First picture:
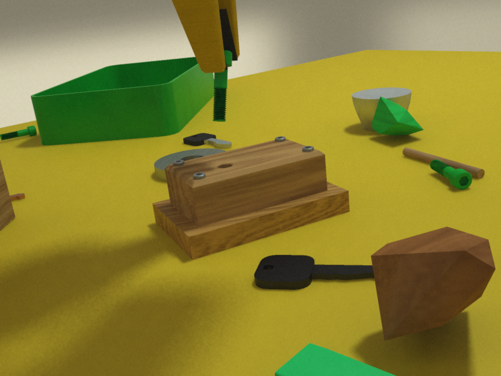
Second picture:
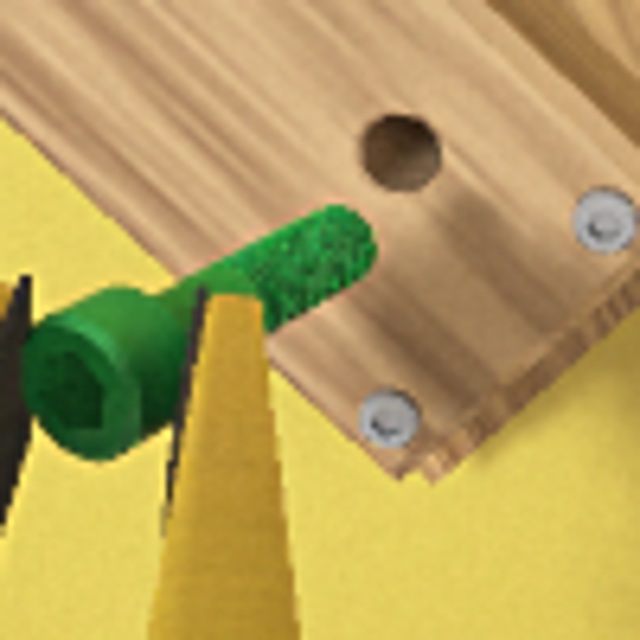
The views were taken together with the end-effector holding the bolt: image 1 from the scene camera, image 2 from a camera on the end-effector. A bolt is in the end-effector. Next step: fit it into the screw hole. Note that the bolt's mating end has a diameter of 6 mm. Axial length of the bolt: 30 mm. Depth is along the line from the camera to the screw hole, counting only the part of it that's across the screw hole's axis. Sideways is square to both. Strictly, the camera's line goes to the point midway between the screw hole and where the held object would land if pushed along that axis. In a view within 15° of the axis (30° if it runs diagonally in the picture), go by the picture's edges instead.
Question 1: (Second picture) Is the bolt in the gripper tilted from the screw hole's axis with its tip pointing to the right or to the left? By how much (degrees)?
Right, 17°
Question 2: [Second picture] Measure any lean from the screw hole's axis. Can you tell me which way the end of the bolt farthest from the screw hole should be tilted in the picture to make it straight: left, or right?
Right
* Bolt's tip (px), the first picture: (219, 121)
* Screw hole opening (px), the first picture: (224, 165)
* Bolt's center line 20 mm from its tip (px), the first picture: (220, 75)
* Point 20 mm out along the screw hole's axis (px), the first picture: (218, 121)
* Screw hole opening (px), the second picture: (400, 155)
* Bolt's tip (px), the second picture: (342, 242)
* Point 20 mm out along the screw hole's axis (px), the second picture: (349, 242)
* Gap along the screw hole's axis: 20 mm
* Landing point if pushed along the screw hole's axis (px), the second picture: (395, 155)
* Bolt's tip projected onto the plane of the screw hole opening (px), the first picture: (224, 165)
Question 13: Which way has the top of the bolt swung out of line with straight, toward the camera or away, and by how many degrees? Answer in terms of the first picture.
Away from the camera, 17°
